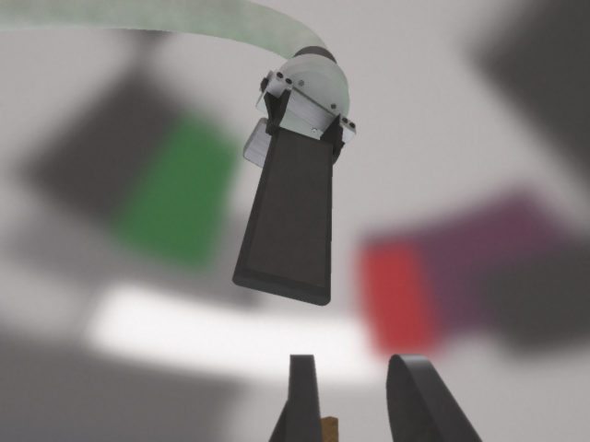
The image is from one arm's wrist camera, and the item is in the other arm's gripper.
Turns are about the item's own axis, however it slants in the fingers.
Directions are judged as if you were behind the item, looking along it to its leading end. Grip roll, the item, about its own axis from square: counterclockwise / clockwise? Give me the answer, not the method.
clockwise
